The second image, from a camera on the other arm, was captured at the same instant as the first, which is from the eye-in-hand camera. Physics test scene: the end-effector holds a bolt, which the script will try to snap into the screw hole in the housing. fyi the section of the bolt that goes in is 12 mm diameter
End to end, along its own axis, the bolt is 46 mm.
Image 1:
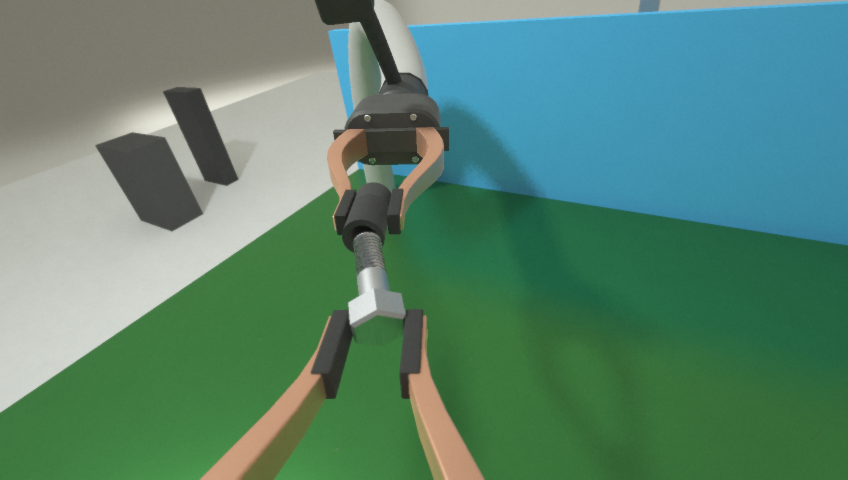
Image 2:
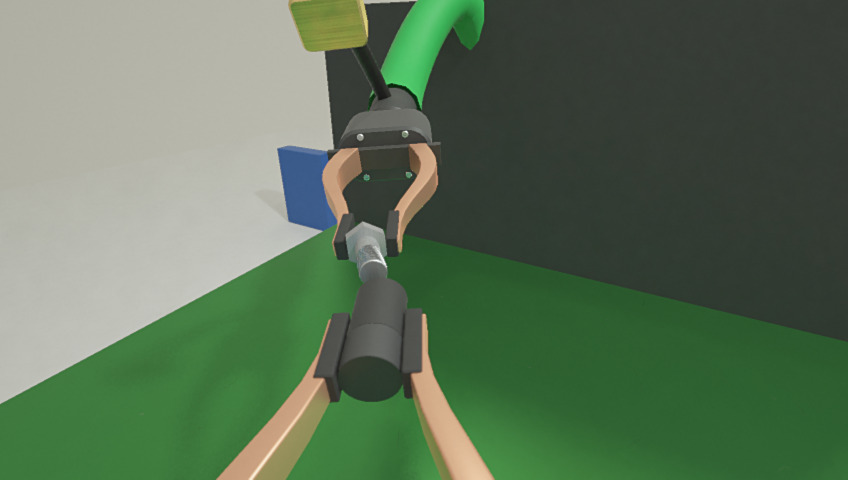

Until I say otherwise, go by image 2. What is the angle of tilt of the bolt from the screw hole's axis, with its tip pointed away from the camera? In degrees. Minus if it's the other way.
-13

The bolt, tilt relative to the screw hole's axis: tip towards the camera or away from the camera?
Towards

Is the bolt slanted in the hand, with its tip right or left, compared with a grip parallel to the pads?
Right

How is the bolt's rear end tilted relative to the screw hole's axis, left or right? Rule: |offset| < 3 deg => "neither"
Left

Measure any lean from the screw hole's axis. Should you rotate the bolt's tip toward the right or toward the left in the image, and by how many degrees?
Toward the left, 10°

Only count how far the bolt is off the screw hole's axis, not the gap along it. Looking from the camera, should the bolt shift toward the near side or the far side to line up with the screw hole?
Far side

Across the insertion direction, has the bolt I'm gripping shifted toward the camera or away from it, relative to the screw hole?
It has shifted toward the camera.
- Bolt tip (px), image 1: (366, 241)
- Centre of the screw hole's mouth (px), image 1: (363, 238)
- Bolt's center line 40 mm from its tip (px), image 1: (378, 317)
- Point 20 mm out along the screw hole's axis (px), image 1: (355, 264)
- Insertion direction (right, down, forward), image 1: [0.03, -0.54, 0.84]
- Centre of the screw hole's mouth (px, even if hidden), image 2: (382, 298)
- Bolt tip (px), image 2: (373, 273)
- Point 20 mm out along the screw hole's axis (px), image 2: (386, 270)
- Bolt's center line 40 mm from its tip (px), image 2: (366, 244)
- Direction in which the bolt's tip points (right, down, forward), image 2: [0.21, 0.28, -0.94]
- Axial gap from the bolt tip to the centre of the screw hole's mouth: 10.8 mm
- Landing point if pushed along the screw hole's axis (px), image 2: (370, 288)
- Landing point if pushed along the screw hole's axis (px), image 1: (370, 228)

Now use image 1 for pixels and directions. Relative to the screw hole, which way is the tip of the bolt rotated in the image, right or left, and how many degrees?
Left, 16 degrees

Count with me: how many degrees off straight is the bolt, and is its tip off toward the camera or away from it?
6 degrees, toward the camera.

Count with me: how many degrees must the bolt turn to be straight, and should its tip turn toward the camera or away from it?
6 degrees, away from the camera.

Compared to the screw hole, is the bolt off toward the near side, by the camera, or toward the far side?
Toward the near side, 5.9 mm.

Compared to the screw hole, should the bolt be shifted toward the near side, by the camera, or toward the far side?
Toward the far side, 5.9 mm.
